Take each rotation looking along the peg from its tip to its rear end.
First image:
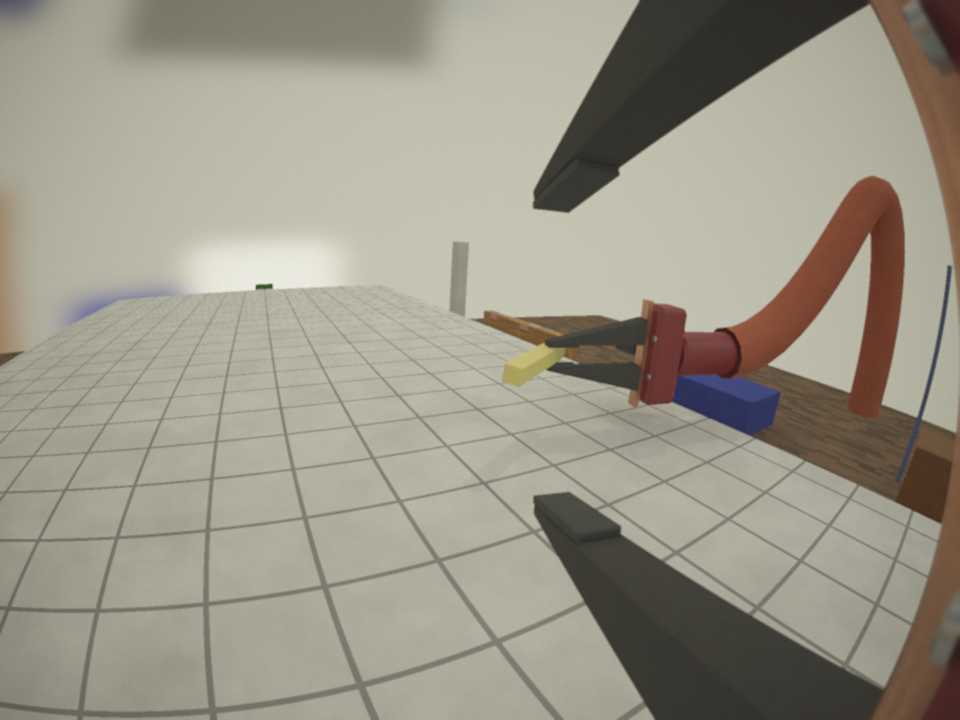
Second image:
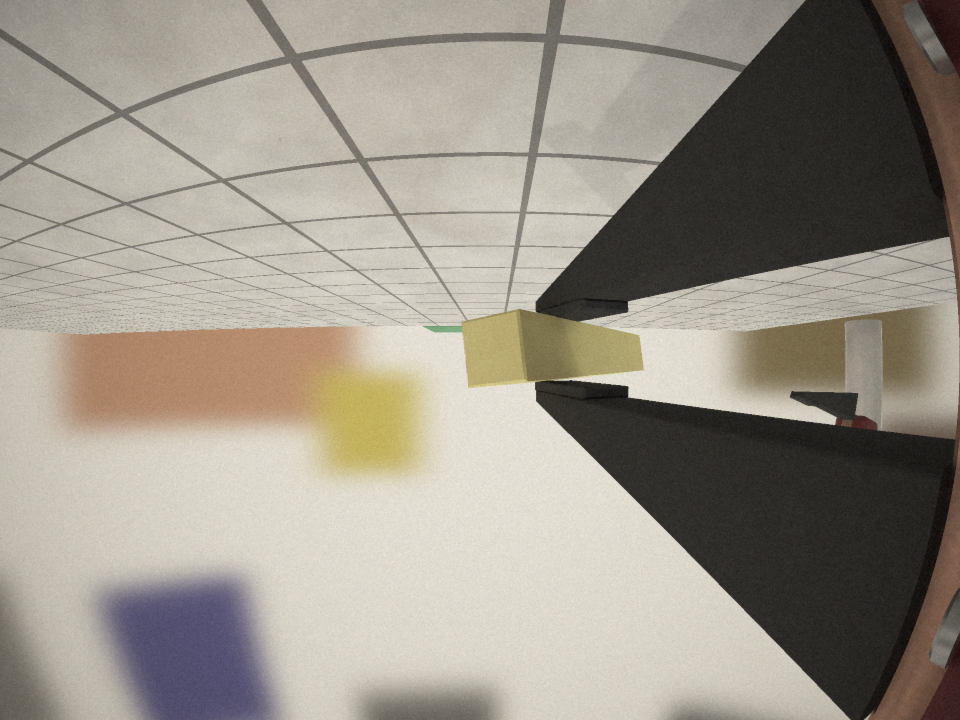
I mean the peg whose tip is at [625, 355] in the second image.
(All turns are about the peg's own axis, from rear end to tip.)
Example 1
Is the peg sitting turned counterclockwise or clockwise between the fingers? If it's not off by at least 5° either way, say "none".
clockwise
